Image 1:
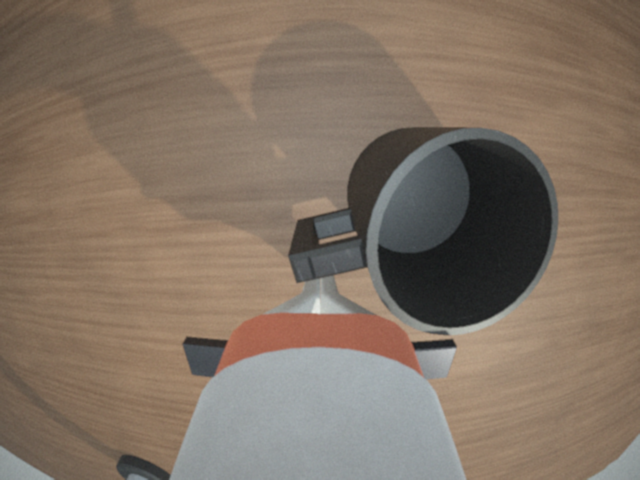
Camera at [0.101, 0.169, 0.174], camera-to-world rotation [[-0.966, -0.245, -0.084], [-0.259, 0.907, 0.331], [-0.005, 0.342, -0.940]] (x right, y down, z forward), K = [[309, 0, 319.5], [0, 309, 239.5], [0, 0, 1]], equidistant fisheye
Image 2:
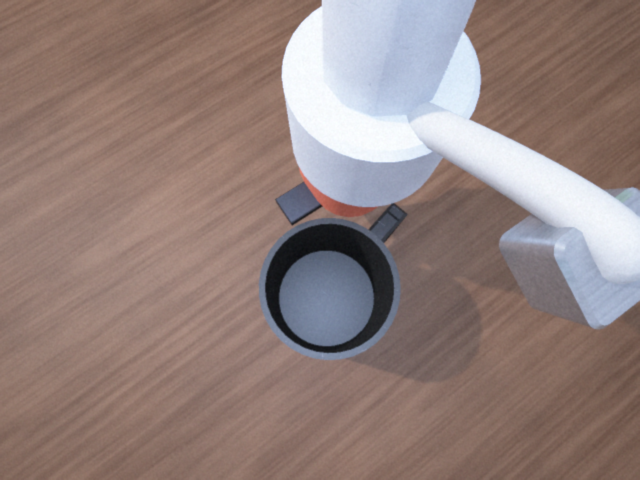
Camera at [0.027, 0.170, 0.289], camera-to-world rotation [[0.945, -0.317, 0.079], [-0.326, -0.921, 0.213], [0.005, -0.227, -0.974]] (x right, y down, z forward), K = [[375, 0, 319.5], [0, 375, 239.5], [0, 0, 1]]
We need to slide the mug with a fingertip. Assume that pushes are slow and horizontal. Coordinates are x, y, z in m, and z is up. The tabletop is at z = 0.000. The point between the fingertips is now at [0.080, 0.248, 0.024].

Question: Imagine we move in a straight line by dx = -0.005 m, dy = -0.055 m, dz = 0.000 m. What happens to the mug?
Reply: It slides, and turns clockwise by about 20° (seen from above).
